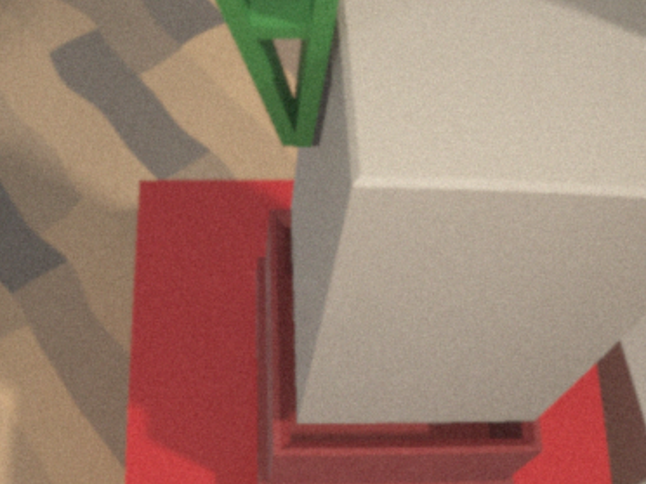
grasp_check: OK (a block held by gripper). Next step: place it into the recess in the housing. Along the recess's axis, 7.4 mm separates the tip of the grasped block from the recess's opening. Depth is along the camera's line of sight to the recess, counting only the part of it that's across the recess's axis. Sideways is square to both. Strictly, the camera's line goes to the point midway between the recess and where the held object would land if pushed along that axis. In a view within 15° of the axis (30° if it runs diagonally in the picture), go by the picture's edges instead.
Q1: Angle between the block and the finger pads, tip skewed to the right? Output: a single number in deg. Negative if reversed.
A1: 0

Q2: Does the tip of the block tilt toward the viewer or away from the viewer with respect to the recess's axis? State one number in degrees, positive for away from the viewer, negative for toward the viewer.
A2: 0

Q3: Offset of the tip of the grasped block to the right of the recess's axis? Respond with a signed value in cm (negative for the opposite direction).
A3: 0.00

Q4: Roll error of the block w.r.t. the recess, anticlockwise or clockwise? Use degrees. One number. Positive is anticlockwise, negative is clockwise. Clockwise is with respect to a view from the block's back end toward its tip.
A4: 0

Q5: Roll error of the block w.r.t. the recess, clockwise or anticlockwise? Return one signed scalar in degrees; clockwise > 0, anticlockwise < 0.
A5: 0

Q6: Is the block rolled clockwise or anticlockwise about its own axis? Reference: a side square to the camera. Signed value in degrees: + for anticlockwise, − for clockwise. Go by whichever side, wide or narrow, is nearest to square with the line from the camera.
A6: 27

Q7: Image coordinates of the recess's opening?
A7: (403, 325)

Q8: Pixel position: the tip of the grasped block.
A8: (410, 311)

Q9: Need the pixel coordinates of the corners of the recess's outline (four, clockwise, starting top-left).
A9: (285, 222), (500, 226), (526, 435), (290, 439)

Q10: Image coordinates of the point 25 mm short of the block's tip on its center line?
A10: (435, 254)

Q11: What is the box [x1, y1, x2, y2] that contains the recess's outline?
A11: [285, 222, 526, 439]

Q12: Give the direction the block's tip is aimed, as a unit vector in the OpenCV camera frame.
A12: [0.00, 0.36, 0.93]

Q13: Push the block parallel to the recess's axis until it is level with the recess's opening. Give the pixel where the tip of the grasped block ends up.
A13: (403, 325)

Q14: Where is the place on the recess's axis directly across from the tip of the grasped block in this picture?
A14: (410, 311)

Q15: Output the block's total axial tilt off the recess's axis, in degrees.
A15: 0 deg
